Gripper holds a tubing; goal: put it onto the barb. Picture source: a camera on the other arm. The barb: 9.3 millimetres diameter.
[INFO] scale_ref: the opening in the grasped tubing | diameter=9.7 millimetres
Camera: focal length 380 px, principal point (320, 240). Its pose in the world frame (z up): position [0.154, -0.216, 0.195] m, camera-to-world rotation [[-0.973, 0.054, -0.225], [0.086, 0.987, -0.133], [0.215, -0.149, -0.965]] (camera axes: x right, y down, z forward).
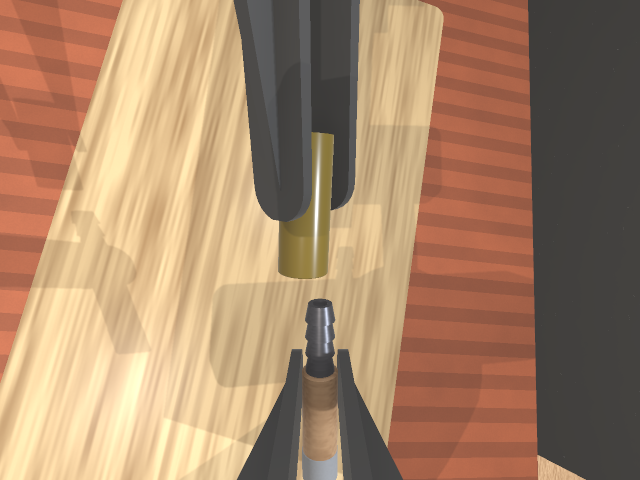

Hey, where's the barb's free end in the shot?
(320, 303)
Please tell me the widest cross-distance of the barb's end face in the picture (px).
24 px
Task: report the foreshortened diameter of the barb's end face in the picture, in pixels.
10 px
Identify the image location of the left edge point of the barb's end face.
(308, 303)
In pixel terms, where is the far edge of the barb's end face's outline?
(319, 298)
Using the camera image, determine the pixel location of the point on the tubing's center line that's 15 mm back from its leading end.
(304, 221)
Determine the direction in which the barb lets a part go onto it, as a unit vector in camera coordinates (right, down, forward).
[0.00, 0.97, 0.24]
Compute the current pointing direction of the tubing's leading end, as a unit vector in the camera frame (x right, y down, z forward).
[-0.04, 0.98, 0.19]
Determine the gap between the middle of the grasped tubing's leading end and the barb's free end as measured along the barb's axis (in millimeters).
10.3 mm
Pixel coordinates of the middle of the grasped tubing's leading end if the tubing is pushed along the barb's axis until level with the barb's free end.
(303, 305)
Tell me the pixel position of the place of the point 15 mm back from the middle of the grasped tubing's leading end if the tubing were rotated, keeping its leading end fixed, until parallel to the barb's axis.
(302, 221)
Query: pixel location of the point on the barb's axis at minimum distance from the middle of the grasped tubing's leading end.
(320, 270)
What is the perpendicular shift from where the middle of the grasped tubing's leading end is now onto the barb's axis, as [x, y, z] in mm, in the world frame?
[-5.2, -0.1, -0.2]
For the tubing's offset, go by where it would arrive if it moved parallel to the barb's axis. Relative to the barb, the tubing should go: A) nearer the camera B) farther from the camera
B
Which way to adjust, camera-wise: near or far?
Far.
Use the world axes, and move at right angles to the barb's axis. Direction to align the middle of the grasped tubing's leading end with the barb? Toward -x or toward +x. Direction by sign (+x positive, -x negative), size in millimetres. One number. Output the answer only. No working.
-5.2
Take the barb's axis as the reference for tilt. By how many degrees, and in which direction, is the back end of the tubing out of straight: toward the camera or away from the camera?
3°, away from the camera
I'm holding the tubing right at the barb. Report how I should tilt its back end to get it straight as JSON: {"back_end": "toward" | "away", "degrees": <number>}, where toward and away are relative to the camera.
{"back_end": "toward", "degrees": 3}
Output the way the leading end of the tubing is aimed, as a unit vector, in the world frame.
[0.05, 0.94, -0.34]
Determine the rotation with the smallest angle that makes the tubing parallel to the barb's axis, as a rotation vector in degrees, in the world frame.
[-2, 1, 3]
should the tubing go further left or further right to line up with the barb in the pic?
further right
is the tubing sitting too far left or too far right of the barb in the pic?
too far left
